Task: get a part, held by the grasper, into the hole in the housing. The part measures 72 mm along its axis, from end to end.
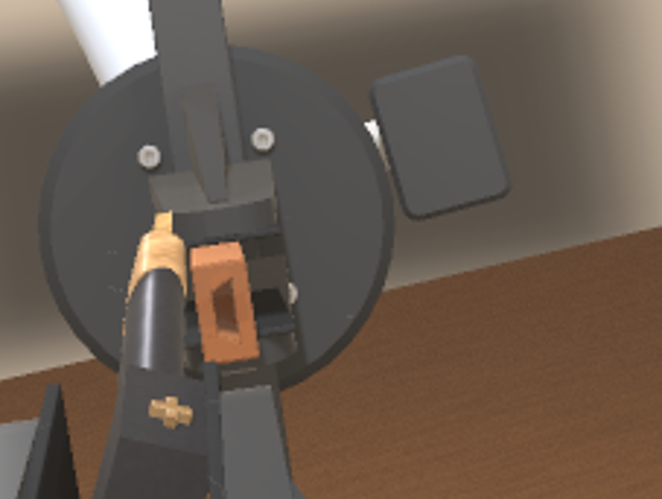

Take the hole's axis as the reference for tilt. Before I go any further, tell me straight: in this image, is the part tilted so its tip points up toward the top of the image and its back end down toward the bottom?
Yes

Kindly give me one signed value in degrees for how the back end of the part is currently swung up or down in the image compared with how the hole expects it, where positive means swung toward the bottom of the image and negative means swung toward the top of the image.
+12°

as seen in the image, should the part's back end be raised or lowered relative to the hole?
it should be raised.

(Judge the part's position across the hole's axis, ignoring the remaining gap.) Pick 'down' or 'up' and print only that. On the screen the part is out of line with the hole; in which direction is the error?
up

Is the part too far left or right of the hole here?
left

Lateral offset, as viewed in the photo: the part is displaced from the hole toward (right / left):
Left

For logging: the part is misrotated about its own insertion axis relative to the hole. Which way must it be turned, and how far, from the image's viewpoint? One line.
counterclockwise 22 degrees

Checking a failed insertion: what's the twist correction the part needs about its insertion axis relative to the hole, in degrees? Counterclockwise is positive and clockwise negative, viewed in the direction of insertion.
22°
